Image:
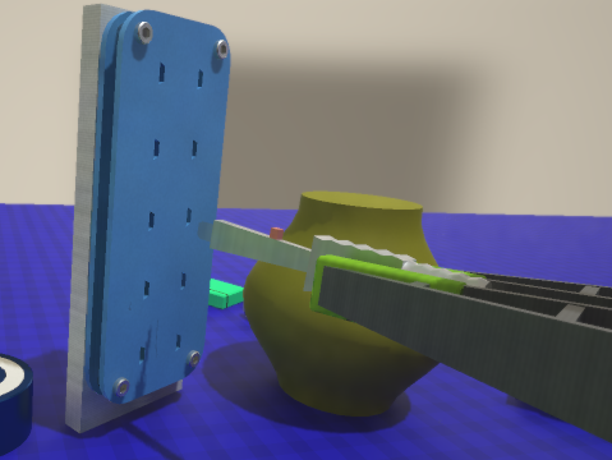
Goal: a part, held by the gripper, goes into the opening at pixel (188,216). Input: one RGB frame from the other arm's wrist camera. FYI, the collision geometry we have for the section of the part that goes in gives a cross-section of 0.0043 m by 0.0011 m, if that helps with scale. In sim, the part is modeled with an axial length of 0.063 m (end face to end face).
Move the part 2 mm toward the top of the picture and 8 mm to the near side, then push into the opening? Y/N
No. That move goes the wrong way. Swing the part's tail end 3° to the far side, pivoting on its leading end. Roll it 5° counterclockwise, as seen from its tail end. Shift the part 2 mm toward the top of the picture and 8 mm to the far side. Then slide it straight in.
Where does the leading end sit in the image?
(199, 228)
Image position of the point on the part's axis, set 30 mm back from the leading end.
(305, 259)
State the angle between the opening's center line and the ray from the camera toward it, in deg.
51°
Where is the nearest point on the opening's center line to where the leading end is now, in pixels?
(219, 223)
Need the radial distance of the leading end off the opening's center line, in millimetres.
8 mm
